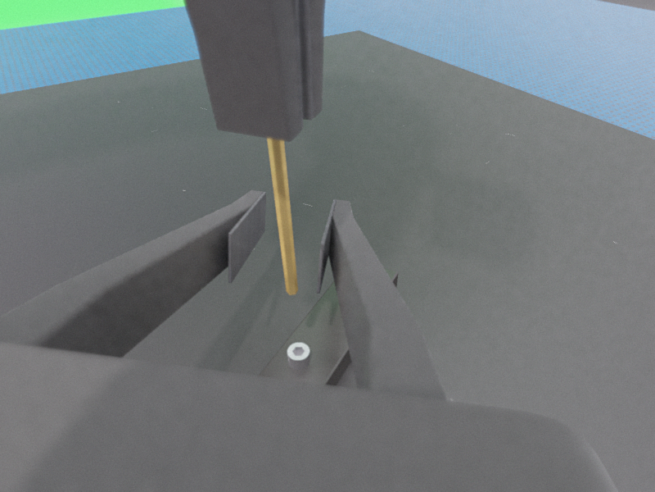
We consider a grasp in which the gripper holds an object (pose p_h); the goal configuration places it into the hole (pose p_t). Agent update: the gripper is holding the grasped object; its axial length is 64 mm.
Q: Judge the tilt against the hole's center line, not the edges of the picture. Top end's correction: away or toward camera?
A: away

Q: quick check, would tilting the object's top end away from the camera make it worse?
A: no
